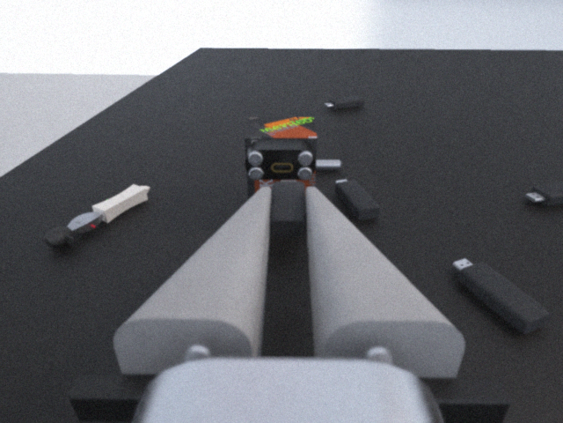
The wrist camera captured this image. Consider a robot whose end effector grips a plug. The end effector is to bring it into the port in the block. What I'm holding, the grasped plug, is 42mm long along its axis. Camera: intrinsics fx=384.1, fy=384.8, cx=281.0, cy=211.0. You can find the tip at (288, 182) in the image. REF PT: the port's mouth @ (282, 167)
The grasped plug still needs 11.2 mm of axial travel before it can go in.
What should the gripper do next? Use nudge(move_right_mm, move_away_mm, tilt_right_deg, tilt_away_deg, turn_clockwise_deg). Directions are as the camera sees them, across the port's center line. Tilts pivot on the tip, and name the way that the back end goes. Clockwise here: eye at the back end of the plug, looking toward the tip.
nudge(-3.1, -2.3, 0, 3, 0)
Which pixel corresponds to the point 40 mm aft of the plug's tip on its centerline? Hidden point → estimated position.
(288, 226)
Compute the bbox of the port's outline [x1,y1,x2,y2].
[273, 164, 291, 170]
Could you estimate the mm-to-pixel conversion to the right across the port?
2.0
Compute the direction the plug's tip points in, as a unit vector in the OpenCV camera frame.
[0.02, -0.48, 0.87]
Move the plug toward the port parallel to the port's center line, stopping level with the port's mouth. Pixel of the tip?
(288, 171)
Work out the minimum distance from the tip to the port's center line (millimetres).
4 mm
